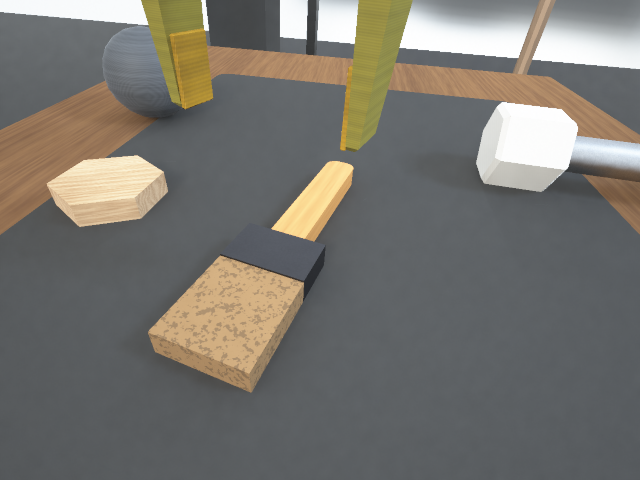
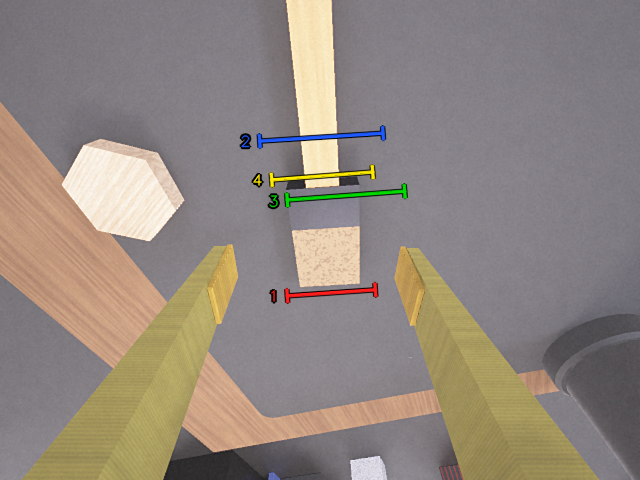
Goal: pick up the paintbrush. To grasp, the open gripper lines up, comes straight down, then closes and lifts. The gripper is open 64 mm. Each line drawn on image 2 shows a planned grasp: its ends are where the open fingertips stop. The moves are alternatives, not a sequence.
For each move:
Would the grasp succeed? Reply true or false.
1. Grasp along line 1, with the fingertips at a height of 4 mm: false
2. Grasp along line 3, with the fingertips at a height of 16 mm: false
